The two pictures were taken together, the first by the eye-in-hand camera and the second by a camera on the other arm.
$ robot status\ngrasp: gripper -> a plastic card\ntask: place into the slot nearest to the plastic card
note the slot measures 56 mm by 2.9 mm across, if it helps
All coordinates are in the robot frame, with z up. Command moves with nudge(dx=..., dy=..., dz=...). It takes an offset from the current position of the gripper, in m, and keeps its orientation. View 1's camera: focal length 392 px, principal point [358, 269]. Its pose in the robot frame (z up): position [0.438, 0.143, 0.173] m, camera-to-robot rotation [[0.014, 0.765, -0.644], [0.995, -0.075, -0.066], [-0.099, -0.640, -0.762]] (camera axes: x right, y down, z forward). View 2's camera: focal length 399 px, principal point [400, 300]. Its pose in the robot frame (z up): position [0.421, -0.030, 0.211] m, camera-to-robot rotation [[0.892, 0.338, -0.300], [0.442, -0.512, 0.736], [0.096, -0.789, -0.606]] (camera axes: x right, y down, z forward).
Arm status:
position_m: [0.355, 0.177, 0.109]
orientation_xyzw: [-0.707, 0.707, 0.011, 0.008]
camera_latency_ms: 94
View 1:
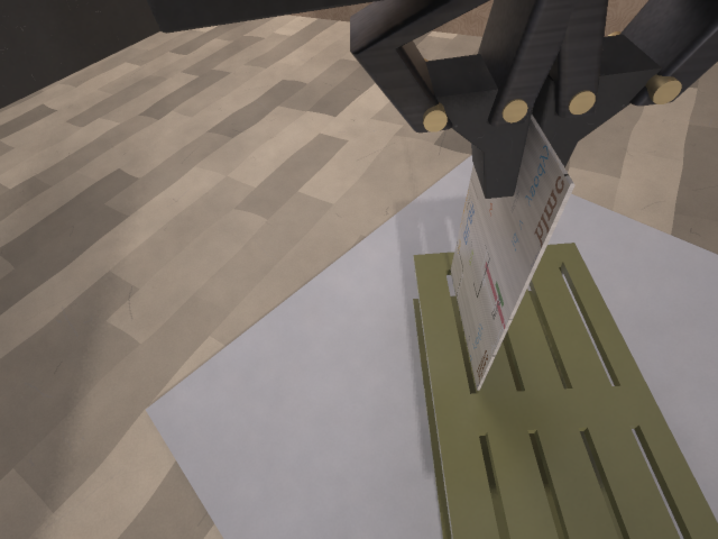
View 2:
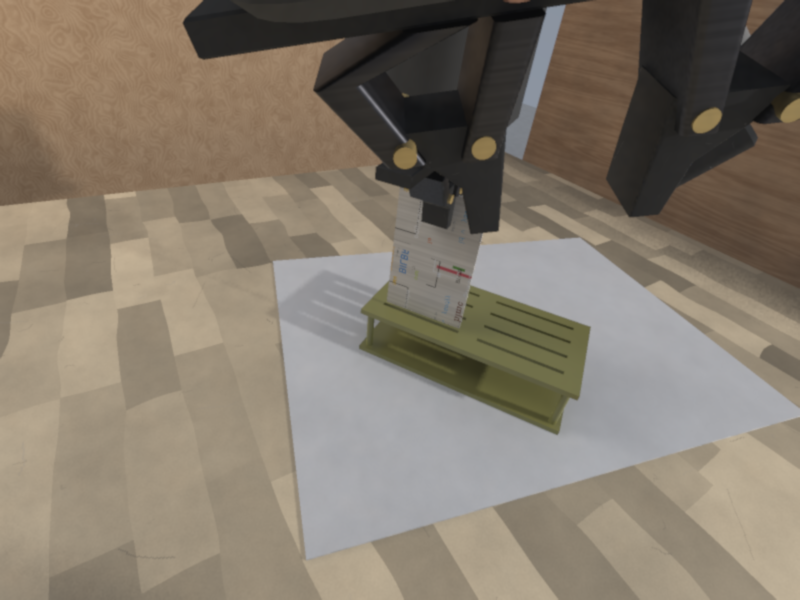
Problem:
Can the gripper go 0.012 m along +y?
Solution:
nudge(dx=0.000, dy=0.012, dz=0.000)
